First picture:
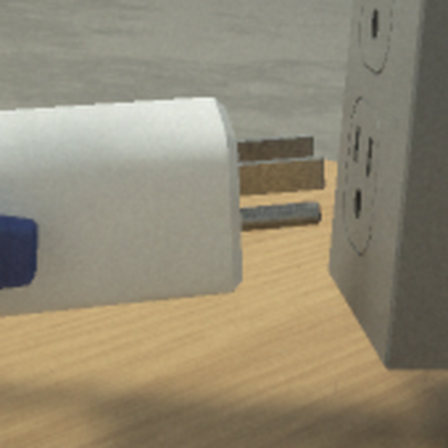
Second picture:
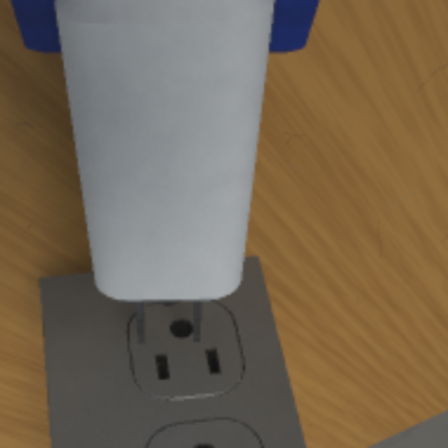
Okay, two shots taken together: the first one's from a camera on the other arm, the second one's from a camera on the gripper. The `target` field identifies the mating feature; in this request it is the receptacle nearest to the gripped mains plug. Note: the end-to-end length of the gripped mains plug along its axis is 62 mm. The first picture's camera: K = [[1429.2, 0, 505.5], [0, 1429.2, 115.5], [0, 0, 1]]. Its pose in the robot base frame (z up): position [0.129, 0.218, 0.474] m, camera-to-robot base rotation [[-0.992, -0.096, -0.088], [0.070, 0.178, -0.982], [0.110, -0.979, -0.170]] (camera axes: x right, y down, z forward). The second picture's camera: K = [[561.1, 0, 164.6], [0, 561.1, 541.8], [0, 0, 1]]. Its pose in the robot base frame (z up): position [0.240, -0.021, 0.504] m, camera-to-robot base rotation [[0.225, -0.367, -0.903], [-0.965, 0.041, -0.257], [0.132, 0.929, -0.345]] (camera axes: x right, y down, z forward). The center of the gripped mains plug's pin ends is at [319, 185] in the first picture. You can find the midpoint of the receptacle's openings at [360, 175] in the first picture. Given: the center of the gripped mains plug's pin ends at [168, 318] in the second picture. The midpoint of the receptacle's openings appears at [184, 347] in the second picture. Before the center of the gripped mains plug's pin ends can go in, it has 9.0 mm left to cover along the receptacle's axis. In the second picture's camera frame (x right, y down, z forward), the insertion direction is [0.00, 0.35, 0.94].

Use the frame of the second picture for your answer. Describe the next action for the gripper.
Tilt the gripped mains plug's back end 7° toward the camera, pivoting on its tip. Roll it 8° counterclockwise, as seen from its back end. Shift the gripped mains plug 4 mm right and 1 mm toward the camera. Then push it straight in.
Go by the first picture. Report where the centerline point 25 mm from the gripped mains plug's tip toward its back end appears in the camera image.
[189, 196]
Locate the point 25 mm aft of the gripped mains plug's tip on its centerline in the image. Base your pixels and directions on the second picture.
[167, 214]
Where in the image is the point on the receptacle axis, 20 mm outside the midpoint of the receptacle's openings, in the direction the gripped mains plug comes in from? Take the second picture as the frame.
[187, 285]
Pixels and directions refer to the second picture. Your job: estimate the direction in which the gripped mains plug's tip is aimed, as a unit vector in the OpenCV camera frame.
[0.02, 0.46, 0.89]
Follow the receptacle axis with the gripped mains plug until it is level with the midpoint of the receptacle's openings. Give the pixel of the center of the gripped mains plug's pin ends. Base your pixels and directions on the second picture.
[168, 344]
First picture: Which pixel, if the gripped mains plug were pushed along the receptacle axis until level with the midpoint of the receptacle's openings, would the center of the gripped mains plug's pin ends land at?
[363, 187]
